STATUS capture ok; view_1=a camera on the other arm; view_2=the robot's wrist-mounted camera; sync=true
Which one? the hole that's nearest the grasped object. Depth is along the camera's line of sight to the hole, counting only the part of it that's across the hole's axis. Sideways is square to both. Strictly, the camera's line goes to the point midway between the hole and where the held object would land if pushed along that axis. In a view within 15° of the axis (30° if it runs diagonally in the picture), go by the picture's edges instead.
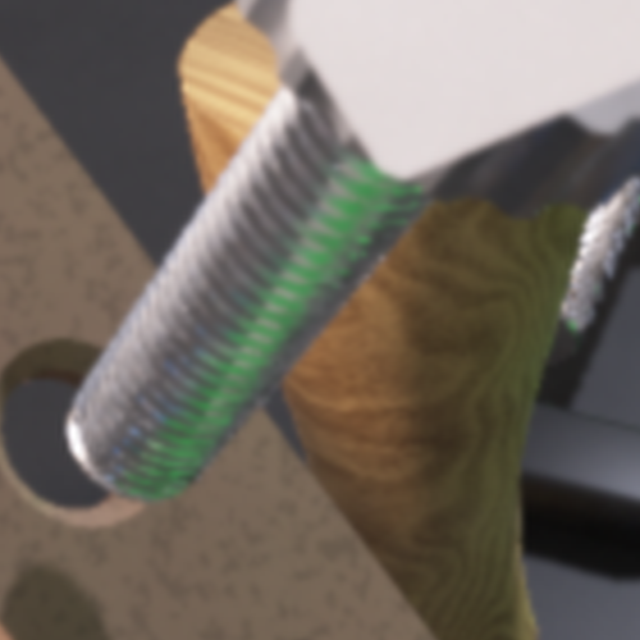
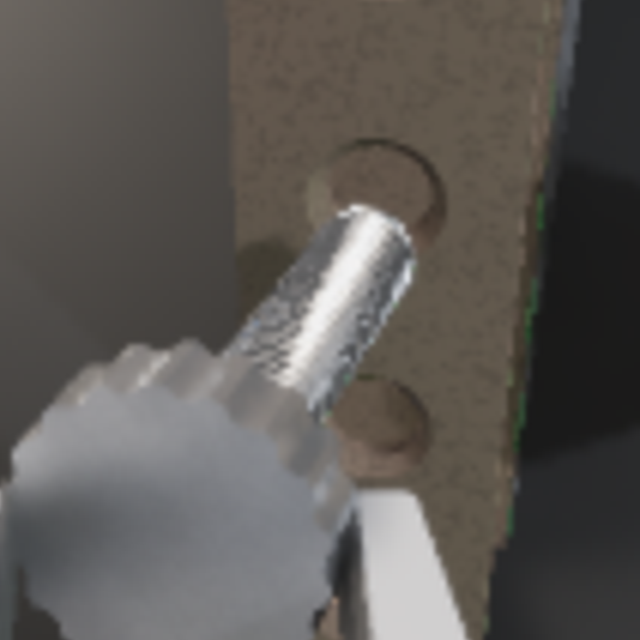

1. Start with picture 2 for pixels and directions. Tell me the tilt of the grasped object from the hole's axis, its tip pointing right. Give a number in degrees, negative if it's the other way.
+7.3
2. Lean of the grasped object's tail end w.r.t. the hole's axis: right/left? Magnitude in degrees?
Left, 7.3°
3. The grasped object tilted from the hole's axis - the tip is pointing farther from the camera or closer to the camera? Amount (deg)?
Farther, 9.5°
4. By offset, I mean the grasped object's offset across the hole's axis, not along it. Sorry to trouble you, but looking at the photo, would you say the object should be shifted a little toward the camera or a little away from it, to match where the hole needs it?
toward
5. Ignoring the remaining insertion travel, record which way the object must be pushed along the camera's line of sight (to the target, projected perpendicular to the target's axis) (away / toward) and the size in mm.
Toward, 3 mm
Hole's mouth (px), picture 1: (79, 431)
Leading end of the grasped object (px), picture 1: (137, 437)
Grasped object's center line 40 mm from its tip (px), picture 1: (329, 180)
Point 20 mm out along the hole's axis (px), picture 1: (202, 348)
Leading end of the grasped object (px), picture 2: (364, 255)
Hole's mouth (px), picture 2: (376, 203)
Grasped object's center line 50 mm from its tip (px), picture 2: (231, 446)
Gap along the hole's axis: 6 mm
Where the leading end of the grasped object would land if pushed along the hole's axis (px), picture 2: (374, 226)
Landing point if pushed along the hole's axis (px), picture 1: (99, 461)
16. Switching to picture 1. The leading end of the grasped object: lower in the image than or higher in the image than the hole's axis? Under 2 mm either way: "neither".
Lower
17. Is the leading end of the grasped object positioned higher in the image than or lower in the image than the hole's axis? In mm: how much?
Lower, 3 mm
